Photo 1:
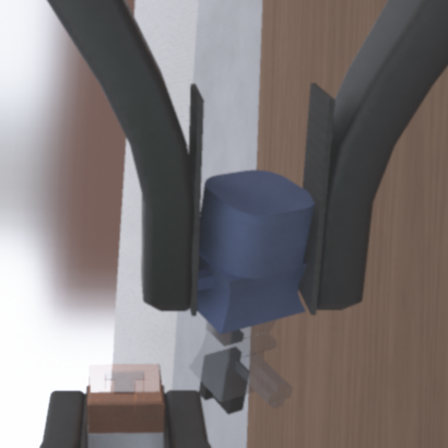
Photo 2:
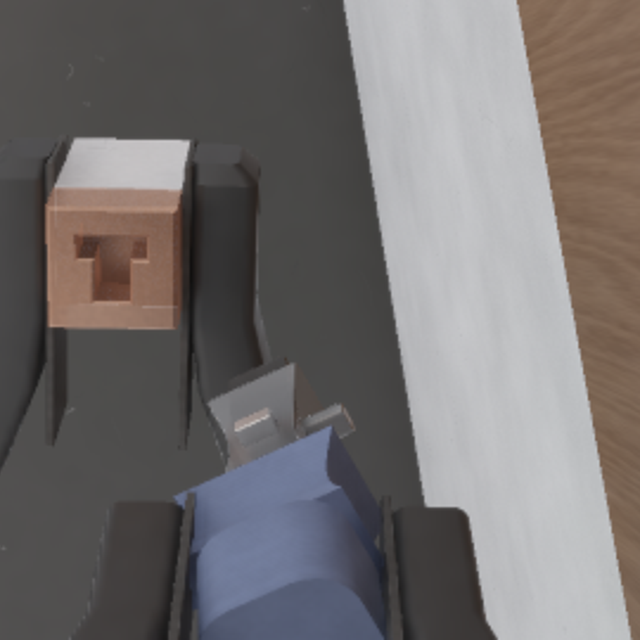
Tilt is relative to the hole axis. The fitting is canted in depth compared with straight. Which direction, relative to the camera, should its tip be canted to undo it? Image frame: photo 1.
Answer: Toward the camera
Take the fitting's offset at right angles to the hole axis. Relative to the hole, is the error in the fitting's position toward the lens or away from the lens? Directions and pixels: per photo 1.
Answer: Toward the lens
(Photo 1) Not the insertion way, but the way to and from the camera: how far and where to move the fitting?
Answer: 10.4 mm farther from the camera
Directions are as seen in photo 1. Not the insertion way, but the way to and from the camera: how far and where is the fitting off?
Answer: 10.4 mm too close to the camera
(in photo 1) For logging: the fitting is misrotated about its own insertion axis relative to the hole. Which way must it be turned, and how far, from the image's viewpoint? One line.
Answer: clockwise 27 degrees
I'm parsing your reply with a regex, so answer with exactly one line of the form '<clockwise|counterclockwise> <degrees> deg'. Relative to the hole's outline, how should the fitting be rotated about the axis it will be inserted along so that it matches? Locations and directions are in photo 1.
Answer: clockwise 27 deg
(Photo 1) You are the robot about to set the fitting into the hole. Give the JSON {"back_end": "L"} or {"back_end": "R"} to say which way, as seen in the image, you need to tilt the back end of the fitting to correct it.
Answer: {"back_end": "L"}
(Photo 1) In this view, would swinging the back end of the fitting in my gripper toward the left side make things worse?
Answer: No
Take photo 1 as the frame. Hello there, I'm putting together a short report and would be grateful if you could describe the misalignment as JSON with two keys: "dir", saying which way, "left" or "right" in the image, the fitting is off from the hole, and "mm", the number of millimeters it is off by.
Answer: {"dir": "right", "mm": 18.0}
